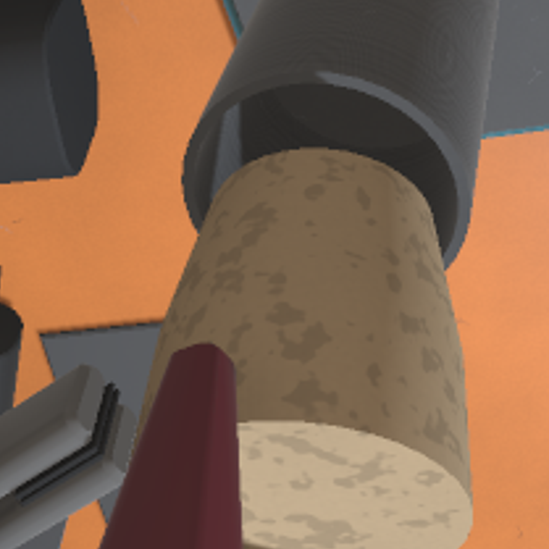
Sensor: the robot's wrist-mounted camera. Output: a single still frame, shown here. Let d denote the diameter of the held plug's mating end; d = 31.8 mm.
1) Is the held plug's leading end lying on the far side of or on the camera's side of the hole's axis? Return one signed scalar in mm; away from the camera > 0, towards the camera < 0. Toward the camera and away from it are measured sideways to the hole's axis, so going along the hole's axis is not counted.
-1.8
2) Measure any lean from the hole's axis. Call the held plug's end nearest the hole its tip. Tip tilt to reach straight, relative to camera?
10° away from the camera.
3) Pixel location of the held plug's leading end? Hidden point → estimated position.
(321, 228)
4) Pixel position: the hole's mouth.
(324, 199)
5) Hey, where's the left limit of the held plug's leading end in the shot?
(210, 209)
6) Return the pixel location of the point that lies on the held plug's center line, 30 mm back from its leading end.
(302, 456)
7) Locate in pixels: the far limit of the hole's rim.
(295, 296)
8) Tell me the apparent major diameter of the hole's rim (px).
268 px
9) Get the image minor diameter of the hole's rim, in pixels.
214 px
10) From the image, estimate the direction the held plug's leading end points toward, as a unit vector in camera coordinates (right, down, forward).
[0.05, -0.86, 0.51]
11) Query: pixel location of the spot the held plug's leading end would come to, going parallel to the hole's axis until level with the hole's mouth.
(332, 189)
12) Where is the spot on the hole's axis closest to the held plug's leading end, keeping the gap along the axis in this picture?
(312, 238)
